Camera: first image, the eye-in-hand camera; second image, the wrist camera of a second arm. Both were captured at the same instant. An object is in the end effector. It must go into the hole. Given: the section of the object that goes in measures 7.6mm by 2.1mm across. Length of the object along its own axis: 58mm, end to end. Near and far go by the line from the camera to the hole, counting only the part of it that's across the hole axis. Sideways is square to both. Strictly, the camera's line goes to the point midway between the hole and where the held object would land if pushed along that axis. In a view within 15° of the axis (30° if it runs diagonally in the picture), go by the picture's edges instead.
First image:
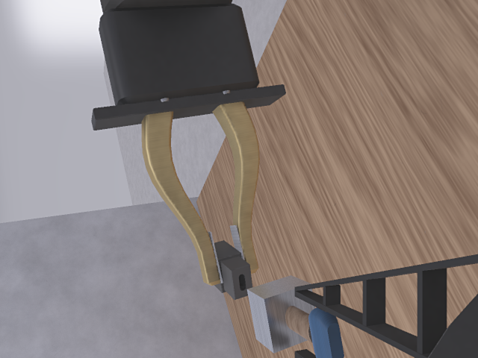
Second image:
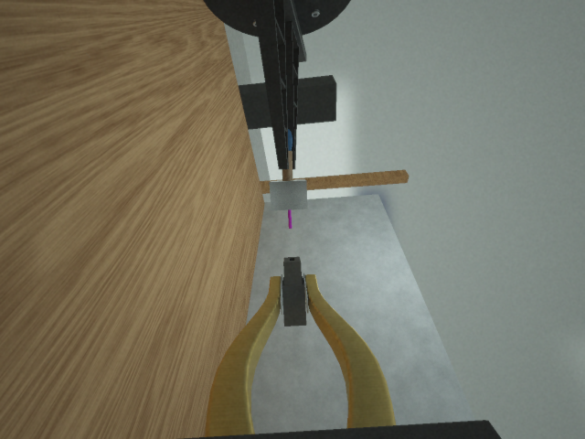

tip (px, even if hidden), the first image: x=261, y=299
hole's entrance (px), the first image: x=242, y=282
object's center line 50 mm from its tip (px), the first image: x=321, y=334
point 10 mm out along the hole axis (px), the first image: x=251, y=289
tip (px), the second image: x=290, y=227
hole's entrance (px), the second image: x=292, y=259
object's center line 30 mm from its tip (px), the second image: x=287, y=179
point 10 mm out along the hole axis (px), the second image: x=291, y=243
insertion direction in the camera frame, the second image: [0.05, 1.00, 0.04]
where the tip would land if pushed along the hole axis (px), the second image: x=291, y=259
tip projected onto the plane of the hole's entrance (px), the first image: x=242, y=282

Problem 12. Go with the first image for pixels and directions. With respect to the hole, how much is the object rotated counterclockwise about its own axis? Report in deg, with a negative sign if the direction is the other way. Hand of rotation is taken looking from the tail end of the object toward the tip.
0

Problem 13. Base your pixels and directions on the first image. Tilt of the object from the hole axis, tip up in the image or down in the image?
down

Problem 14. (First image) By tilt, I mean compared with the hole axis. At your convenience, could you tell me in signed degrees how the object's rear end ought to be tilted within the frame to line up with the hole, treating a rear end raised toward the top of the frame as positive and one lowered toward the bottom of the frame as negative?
-5°

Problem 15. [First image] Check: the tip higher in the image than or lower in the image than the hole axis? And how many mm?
lower, 0.1 mm

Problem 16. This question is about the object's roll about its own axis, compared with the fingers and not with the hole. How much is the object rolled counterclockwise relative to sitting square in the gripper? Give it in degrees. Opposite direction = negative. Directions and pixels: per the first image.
11

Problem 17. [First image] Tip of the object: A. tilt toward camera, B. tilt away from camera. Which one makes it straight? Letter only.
A

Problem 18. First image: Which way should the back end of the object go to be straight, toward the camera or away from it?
Away from the camera, by 7°.

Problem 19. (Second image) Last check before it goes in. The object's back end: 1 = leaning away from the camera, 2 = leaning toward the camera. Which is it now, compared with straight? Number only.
2

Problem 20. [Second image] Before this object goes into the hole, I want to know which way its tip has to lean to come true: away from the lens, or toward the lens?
Toward the lens
